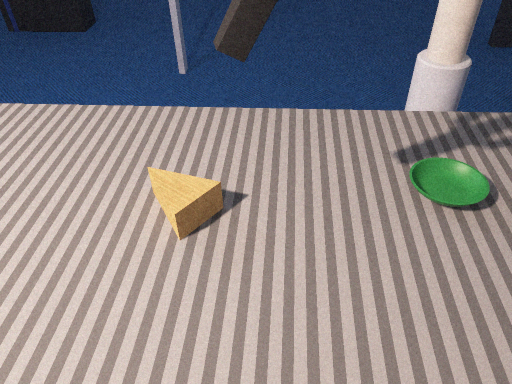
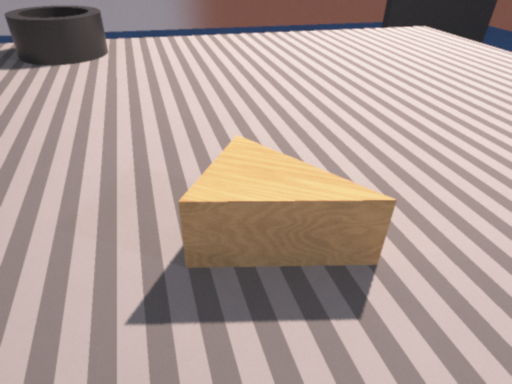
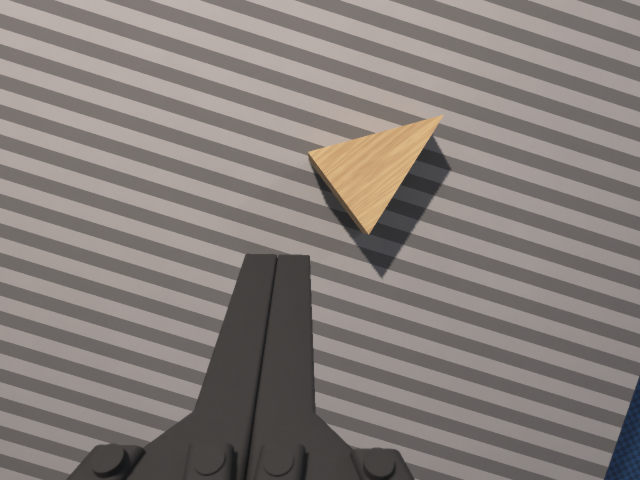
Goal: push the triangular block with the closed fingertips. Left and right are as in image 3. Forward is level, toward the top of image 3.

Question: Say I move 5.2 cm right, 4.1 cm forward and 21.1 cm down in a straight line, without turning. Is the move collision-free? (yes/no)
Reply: no
